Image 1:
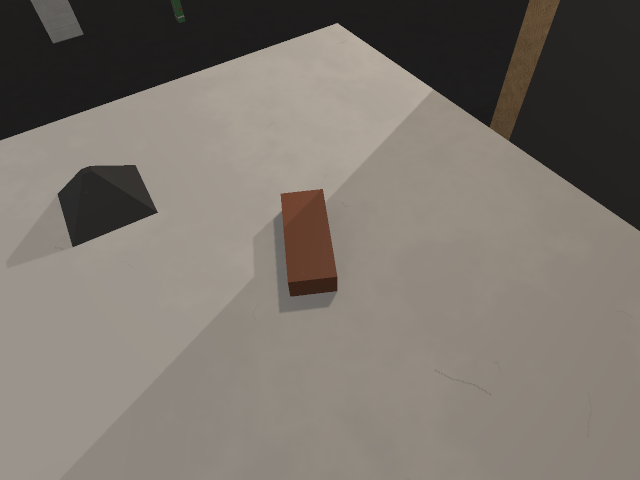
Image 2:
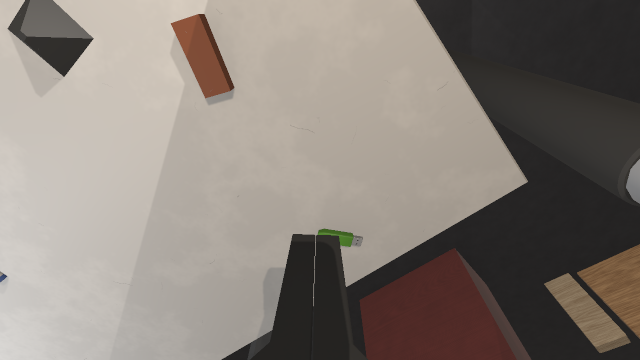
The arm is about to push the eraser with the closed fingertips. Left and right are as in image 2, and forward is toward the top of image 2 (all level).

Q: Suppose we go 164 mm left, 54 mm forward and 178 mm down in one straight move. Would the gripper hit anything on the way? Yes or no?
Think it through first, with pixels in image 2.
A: Path of the gripper's tip: (315, 253) to (126, 54)
Height above the table: 183 mm to 5 mm
Nothing is in the way.
Answer: No
